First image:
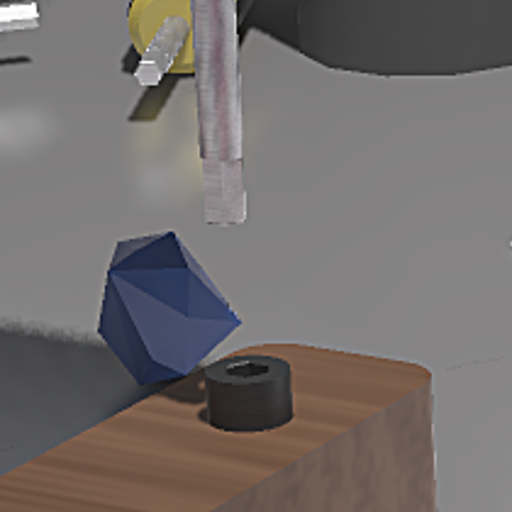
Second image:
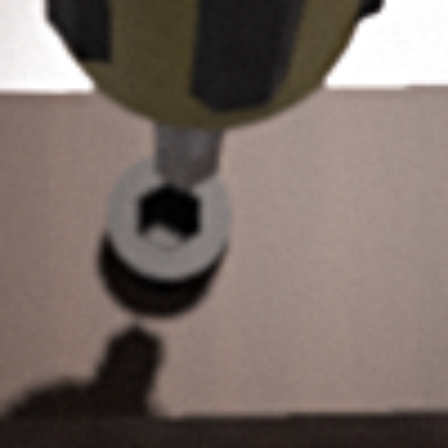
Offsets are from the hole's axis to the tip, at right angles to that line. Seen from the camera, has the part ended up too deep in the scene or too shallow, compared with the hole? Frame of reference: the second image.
Too shallow
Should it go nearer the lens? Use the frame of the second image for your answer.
No
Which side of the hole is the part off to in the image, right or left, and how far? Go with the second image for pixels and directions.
Right, 1 mm
